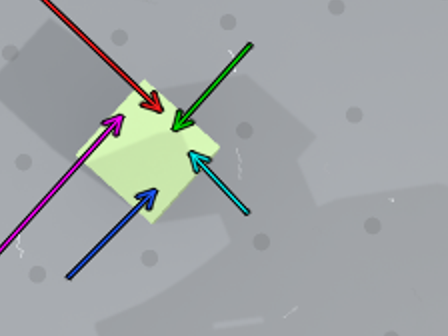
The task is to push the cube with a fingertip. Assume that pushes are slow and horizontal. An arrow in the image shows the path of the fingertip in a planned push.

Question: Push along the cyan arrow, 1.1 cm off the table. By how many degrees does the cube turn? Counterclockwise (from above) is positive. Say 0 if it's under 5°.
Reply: 35
